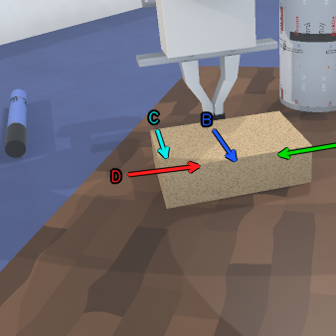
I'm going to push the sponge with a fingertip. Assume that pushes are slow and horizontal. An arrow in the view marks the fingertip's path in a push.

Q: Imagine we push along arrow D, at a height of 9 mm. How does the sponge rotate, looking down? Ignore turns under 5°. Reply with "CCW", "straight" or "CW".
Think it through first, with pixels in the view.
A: The push goes from (129, 174) to (197, 166).
In the view, it goes mostly right.
The center of mass is at (228, 155). Projected to the push's height, it's at (228, 162).
The push's line passes through the center of mass.
Pushing right, through the center of mass, slides it with almost no turn.
Answer: straight
